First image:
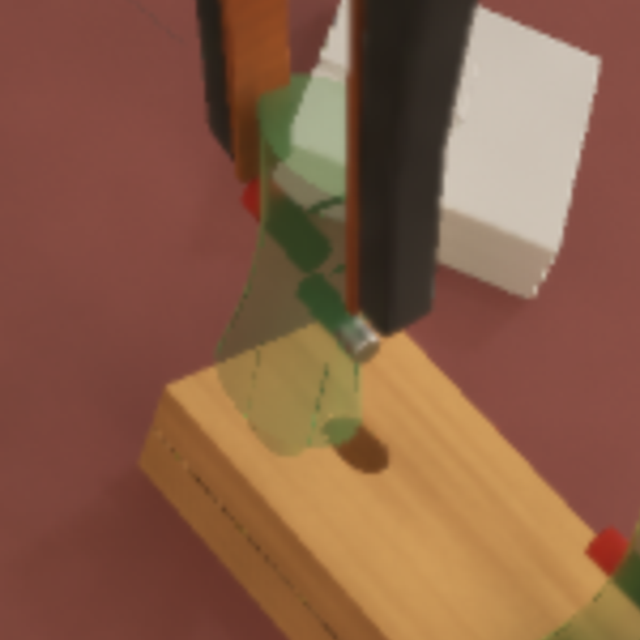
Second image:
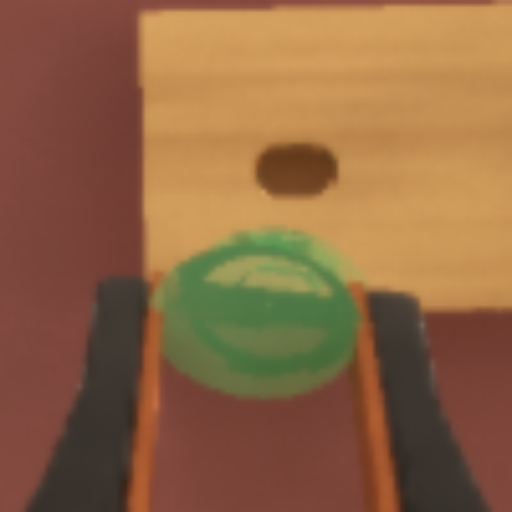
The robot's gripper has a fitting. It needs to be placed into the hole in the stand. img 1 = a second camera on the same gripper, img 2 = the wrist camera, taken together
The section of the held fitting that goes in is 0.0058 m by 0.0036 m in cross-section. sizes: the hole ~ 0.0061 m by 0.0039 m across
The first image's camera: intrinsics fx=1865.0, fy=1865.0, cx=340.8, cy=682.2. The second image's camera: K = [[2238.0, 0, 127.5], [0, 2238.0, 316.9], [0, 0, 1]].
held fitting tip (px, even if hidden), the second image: (281, 290)
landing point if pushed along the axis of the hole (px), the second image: (279, 291)
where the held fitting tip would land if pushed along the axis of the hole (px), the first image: (260, 470)
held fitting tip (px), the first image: (277, 430)
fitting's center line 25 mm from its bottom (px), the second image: (257, 319)
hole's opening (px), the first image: (356, 442)
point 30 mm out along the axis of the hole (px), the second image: (319, 134)
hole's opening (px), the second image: (295, 170)
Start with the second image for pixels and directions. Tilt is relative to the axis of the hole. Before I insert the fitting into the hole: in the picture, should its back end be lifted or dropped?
Lifted
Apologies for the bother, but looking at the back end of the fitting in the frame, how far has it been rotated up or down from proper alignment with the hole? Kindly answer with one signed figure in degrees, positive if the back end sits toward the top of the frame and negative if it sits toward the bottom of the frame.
-5°
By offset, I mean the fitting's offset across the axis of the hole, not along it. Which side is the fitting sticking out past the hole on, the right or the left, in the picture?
left
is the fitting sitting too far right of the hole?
no
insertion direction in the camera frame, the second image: [0.03, 0.01, 1.00]
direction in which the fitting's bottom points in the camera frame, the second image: [0.13, -0.08, 0.99]
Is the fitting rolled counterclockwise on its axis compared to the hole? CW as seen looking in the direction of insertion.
no
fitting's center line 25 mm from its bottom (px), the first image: (337, 159)
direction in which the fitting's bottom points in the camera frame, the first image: [-0.18, 0.58, 0.80]
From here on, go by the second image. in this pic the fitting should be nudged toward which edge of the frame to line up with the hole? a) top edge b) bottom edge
a
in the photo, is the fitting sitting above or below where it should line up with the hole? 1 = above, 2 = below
2
